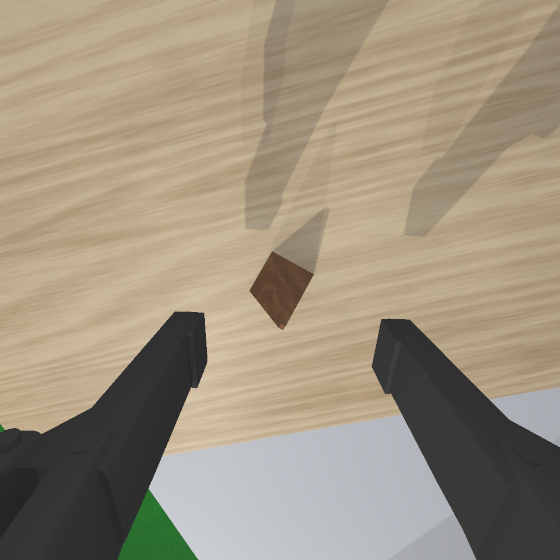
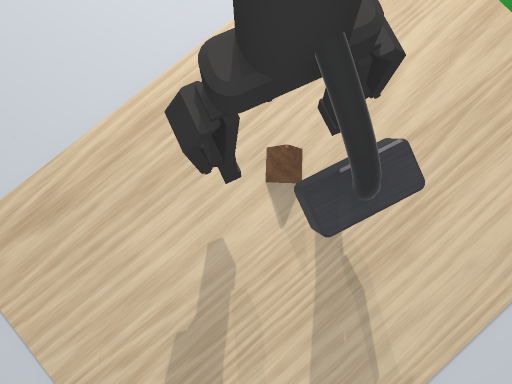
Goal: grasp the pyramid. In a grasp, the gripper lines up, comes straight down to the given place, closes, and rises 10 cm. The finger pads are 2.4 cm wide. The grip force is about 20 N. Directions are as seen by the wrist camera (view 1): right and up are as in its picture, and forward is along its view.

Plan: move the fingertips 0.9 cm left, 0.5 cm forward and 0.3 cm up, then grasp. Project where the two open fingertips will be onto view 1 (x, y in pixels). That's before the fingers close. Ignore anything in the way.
(189, 328) and (352, 334)

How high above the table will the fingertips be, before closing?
5.0 cm

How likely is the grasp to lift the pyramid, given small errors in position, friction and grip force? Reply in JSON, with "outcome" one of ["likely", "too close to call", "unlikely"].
{"outcome": "too close to call"}
